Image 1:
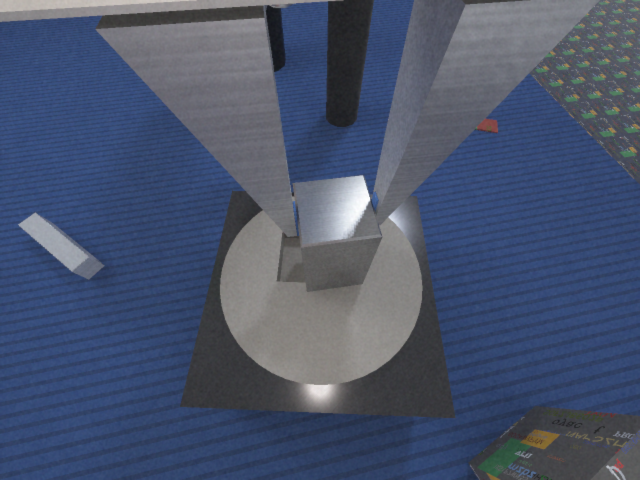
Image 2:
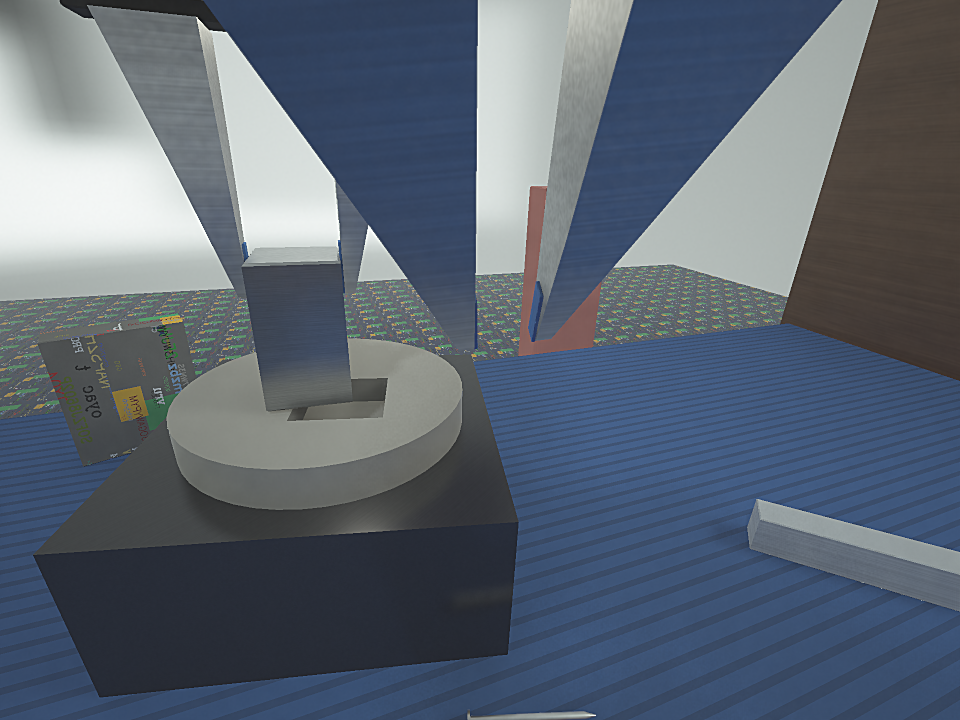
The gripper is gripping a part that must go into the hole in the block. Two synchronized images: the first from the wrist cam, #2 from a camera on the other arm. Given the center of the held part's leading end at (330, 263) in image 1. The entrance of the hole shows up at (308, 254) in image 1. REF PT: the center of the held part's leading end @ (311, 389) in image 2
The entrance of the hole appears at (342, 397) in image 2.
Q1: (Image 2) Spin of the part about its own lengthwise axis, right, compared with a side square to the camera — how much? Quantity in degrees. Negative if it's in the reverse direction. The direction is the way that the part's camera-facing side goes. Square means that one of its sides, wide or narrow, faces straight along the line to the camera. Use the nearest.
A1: -4
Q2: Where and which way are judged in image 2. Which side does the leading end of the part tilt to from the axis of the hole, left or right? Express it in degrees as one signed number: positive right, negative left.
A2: 0
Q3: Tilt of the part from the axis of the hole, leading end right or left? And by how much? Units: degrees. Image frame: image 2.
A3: 0 degrees
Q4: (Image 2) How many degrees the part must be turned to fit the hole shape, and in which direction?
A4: 10° clockwise
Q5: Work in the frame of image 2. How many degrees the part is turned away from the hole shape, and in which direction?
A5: 10° counterclockwise
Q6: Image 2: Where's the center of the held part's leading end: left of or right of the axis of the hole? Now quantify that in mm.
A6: left, 14.0 mm
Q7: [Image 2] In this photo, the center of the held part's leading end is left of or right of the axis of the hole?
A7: left
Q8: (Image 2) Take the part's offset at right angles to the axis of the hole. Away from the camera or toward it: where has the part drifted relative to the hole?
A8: Away from it
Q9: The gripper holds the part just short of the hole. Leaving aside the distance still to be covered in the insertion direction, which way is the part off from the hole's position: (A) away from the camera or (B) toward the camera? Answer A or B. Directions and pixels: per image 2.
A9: A
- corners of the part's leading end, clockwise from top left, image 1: (302, 244), (350, 237), (360, 283), (308, 290)
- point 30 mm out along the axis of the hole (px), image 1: (307, 234)
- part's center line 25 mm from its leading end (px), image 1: (331, 247)
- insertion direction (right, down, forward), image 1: [0.00, 0.48, 0.88]
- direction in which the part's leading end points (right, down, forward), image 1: [0.00, 0.48, 0.88]
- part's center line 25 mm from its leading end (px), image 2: (305, 343)
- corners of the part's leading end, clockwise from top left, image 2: (275, 378), (346, 371), (350, 402), (269, 411)
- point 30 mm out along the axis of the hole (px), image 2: (336, 341)
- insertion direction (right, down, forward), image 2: [-0.03, 0.92, 0.39]
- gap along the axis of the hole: 1.5 mm
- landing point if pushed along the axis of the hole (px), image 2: (311, 392)
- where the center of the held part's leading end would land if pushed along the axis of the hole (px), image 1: (330, 263)
